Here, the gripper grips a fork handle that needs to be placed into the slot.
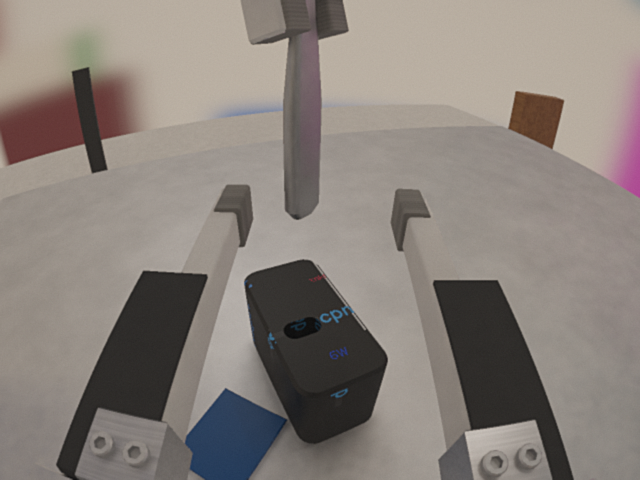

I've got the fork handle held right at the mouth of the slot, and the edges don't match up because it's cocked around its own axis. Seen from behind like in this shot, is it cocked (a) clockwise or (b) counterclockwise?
b
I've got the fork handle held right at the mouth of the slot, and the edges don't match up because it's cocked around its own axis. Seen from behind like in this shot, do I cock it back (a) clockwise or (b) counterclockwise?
a
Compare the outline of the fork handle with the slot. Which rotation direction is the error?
Counterclockwise
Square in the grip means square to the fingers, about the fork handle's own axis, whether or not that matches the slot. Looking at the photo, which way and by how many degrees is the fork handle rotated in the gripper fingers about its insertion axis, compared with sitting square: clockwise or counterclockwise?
clockwise, 5°
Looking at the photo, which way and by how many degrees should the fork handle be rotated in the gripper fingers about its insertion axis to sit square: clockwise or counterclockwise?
counterclockwise, 5°
